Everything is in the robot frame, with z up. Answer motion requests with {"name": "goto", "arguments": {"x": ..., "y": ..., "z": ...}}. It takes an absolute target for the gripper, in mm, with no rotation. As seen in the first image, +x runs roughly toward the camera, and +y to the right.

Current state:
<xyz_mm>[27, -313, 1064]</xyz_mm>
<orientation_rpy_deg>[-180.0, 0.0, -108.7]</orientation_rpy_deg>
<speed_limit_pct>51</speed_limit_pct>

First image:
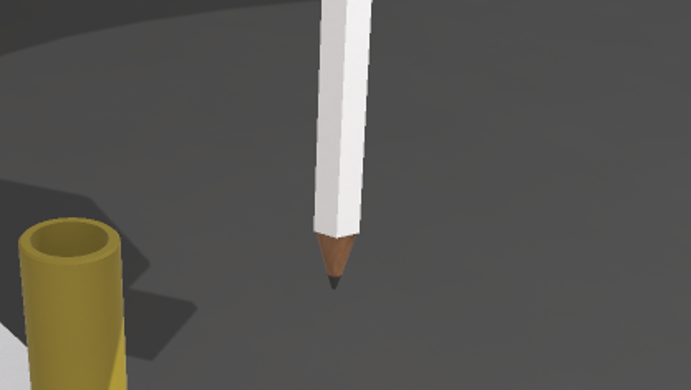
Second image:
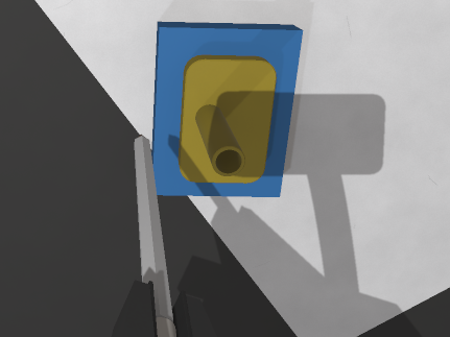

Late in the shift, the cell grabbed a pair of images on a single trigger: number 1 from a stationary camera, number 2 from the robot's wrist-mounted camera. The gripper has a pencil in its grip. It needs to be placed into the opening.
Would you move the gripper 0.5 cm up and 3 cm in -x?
{"name": "goto", "arguments": {"x": -3, "y": -313, "z": 1069}}
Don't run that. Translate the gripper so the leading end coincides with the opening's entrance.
{"name": "goto", "arguments": {"x": 14, "y": -355, "z": 1064}}
